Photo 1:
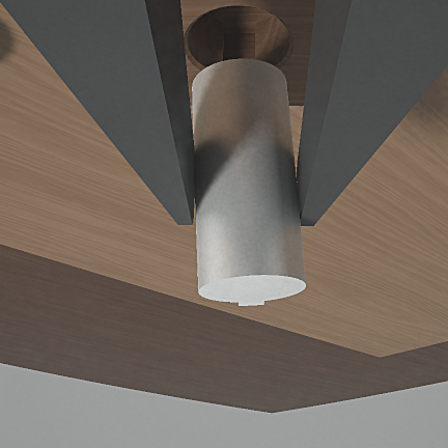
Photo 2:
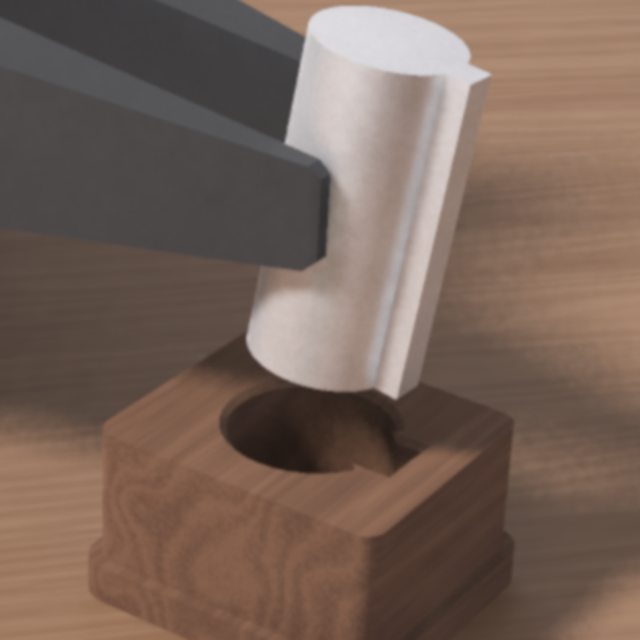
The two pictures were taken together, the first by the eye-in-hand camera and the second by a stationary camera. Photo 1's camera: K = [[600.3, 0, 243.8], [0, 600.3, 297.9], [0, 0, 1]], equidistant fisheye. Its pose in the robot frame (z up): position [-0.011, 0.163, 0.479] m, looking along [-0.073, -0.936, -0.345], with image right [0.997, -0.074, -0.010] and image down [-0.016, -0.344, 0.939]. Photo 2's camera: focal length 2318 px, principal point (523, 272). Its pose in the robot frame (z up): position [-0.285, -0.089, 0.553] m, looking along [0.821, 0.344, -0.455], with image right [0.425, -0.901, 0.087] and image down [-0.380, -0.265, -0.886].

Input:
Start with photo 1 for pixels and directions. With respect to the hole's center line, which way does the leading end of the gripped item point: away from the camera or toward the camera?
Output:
toward
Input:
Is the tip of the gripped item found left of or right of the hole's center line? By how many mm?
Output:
0 mm
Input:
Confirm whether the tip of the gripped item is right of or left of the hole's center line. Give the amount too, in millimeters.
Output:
0 mm
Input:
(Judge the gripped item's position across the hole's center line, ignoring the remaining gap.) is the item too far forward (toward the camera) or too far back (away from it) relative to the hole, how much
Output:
too far back, 1 mm
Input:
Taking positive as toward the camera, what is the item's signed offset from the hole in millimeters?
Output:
-1 mm
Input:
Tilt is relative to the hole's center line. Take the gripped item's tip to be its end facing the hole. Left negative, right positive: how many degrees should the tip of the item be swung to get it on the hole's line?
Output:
4°
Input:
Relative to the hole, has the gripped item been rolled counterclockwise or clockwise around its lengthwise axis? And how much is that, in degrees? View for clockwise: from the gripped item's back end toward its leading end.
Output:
0 deg
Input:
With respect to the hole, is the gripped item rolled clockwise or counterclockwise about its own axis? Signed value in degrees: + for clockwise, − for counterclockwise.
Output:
0
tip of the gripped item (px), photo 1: (239, 86)
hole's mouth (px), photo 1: (238, 45)
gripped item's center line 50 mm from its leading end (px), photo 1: (252, 288)
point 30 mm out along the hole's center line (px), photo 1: (236, 141)
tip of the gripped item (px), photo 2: (323, 350)
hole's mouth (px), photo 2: (312, 424)
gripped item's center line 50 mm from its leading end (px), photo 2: (389, 41)
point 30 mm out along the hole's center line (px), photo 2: (321, 246)
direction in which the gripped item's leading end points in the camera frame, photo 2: [-0.22, 0.87, 0.45]
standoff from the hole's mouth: 13 mm
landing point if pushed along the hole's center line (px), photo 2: (318, 425)
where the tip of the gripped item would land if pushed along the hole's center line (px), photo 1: (240, 48)
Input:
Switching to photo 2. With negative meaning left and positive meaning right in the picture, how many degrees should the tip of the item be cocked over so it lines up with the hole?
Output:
8°
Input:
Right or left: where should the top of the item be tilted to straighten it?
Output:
left
